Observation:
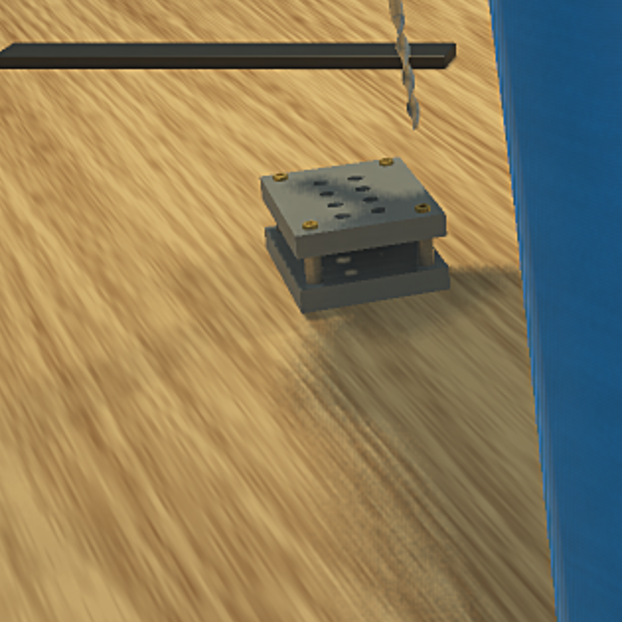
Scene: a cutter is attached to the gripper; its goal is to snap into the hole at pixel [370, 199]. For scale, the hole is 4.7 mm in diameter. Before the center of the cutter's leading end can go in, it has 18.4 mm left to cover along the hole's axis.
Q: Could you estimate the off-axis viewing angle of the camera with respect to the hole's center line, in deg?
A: 71.0°
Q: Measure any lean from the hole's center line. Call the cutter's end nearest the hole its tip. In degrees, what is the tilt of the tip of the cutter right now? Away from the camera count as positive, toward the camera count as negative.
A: +5.1°
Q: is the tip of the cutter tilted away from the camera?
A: yes
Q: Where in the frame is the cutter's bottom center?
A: (416, 127)
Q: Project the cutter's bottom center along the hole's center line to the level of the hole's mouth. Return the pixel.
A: (420, 184)
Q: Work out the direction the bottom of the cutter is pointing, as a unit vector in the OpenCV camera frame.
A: [0.11, 0.93, 0.35]
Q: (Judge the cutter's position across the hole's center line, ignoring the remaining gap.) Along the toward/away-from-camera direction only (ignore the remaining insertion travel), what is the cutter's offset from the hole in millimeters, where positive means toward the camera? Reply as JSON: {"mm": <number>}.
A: {"mm": -10.5}
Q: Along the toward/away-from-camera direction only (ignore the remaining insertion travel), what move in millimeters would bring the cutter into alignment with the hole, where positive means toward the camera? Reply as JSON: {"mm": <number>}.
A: {"mm": 10.5}
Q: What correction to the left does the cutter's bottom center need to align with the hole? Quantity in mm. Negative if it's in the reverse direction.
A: 15.2
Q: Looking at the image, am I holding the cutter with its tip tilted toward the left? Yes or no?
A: No
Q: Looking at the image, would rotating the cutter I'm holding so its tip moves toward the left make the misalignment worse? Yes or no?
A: No
